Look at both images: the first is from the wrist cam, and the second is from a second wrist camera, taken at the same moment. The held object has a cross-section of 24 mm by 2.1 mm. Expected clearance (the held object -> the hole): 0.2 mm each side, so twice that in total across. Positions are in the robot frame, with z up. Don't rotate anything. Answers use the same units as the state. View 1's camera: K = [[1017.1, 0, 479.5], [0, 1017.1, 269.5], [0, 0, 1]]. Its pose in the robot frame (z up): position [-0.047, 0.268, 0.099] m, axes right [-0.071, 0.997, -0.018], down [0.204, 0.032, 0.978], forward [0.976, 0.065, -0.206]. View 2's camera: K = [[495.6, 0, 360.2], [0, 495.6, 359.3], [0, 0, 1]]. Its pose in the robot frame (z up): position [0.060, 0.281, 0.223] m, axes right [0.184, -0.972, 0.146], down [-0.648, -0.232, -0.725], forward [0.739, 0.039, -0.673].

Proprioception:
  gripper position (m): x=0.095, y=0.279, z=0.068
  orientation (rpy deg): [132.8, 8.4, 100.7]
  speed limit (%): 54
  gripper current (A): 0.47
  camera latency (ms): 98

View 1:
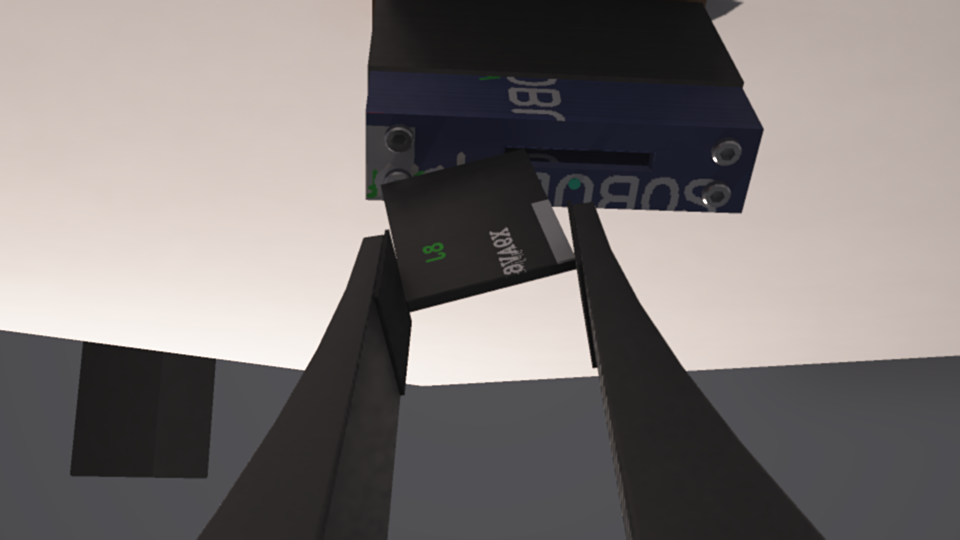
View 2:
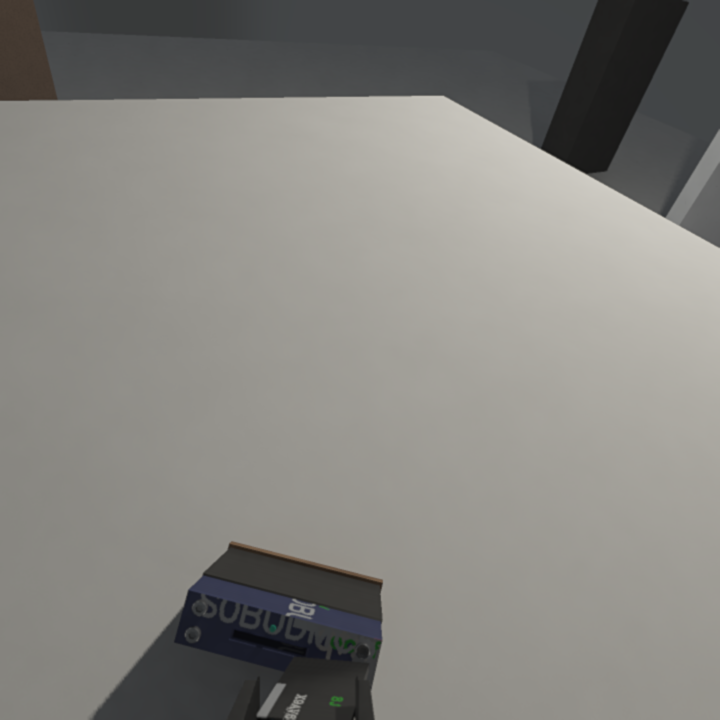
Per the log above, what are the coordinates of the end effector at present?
x=0.095, y=0.279, z=0.068
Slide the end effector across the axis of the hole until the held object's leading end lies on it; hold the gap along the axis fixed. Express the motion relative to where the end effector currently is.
x=-0.001, y=0.021, z=-0.001
